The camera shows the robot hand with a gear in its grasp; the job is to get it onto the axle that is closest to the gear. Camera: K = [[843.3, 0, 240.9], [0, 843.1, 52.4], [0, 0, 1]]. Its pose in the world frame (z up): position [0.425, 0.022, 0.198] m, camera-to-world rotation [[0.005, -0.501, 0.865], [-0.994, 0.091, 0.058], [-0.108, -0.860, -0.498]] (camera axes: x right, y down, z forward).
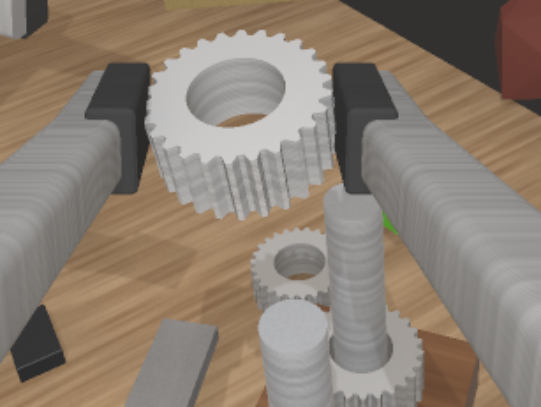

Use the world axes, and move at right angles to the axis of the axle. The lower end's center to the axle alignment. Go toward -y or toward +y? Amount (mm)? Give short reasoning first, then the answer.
Move to the right ≈ 4.1 mm, along [0.06, -1.00, 0.00]
Move away from the viewer ≈ -4.3 mm, along [1.00, 0.06, 0.00]
y: 4.1 × -1.0 + -4.3 × 0.06 = -4.4 mm
Answer: 4.4 mm -y
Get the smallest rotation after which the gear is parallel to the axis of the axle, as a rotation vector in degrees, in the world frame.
[2, 10, 0]
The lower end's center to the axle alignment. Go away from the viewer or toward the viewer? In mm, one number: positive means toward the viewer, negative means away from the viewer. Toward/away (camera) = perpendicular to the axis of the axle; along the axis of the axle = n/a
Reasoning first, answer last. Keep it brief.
Lower end at x=247, y=147, axle at x=292, y=325
Gap along the axis ≈ 38.4 mm
Pushed straight on, it lands at x=268, y=310
Its miss has a component of 17.7 px away from the viewer
Scale that way ≈ 4.13 px/mm
Offset = 17.7 / 4.13 = 4.3 mm
Answer: 4.3
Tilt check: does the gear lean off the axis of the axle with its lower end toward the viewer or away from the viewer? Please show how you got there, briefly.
If it were straight, the gear would be seen about 54° from end-on
It's seen about 44° from end-on
Its upper end leans 54 - 44 = 10° toward the viewer, so its lower end points away from the viewer
Answer: Away
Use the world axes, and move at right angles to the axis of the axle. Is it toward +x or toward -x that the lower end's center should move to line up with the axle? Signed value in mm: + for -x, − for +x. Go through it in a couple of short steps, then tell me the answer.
Move to the right ≈ 4.1 mm, along [0.06, -1.00, 0.00]
Move away from the viewer ≈ -4.3 mm, along [1.00, 0.06, 0.00]
x: 4.1 × 0.06 + -4.3 × 1.0 = -4.1 mm
Answer: 4.1
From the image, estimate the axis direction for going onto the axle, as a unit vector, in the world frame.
[0.00, 0.00, -1.00]
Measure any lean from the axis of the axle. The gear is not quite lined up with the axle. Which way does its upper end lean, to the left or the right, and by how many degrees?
To the left, 3°
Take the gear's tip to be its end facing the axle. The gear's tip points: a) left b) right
b
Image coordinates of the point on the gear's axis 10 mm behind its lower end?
x=238, y=104
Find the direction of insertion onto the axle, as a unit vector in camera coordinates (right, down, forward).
[0.11, 0.86, 0.50]
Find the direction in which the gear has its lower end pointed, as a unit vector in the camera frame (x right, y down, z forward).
[0.15, 0.75, 0.64]
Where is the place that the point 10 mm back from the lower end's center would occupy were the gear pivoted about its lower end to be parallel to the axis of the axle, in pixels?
x=240, y=97
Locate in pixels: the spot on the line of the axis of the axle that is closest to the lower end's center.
x=274, y=159
